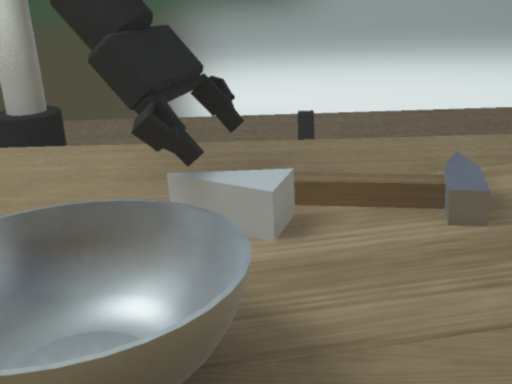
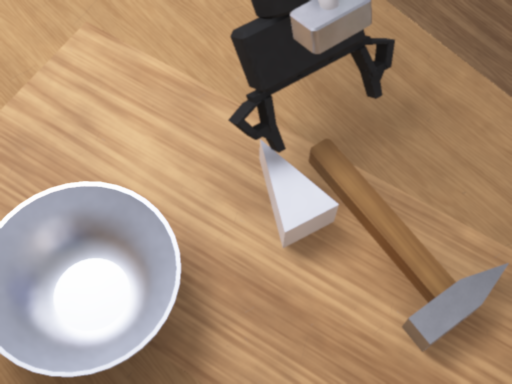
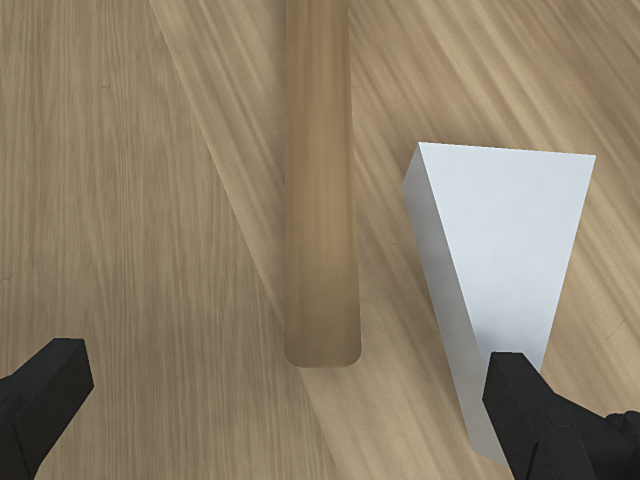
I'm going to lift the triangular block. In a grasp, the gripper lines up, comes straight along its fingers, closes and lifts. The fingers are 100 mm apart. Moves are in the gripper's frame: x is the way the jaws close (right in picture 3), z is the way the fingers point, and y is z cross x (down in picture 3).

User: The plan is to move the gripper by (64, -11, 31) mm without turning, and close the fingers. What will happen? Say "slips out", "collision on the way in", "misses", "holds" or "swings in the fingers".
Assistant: holds
